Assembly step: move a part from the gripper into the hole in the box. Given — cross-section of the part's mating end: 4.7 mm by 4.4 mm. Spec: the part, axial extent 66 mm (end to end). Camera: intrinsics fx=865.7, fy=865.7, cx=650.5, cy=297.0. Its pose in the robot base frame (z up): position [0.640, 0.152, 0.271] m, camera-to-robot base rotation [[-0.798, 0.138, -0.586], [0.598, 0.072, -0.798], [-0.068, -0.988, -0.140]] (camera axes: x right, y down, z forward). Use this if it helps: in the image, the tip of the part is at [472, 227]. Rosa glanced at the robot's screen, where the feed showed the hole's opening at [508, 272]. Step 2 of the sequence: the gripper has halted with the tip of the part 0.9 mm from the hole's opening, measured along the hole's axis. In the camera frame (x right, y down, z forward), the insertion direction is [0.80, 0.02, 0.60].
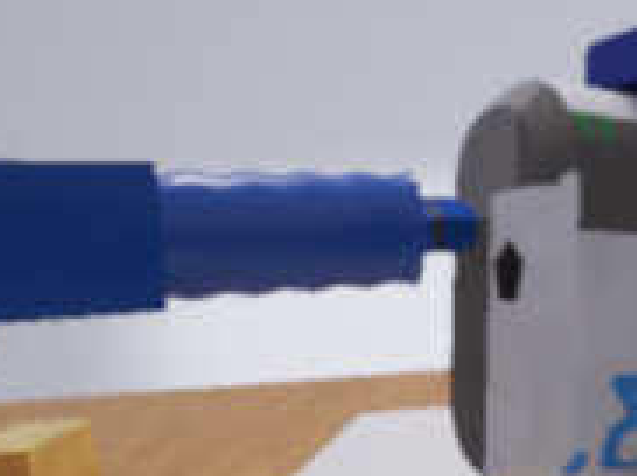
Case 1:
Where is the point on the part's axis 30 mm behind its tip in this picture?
[5, 242]
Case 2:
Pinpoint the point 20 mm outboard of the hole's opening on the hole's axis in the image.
[219, 260]
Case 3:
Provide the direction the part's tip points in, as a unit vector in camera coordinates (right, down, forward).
[0.84, -0.07, 0.53]
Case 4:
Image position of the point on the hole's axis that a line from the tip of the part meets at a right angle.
[497, 271]
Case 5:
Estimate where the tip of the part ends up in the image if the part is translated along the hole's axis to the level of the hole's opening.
[482, 227]
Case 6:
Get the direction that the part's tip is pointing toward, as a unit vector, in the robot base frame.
[-1.00, 0.07, -0.06]
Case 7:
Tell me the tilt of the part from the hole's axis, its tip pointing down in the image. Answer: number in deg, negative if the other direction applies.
-6
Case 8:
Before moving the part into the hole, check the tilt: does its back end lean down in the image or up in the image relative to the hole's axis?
Down
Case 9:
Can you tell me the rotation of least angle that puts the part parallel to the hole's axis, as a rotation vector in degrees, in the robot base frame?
[-1, -6, 4]
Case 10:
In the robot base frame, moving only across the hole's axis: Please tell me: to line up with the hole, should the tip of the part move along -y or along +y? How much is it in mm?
+y, 5 mm
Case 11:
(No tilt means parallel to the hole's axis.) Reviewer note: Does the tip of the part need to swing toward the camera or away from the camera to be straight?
The tip needs to swing 4° away from the camera.
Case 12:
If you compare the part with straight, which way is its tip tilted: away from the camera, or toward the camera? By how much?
Toward the camera, 4 degrees
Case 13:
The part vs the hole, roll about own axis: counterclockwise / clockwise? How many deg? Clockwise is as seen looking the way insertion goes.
Unclear from this view: somewhere between 20° clockwise and 8° counterclockwise. A closer look or another angle would help.
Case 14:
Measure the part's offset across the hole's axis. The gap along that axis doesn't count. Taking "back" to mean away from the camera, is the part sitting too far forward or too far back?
too far back
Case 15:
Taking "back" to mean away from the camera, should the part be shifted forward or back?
forward
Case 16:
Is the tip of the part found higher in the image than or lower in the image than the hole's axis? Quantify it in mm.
Higher, 3 mm
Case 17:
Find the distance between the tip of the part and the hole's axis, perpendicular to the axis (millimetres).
6 mm
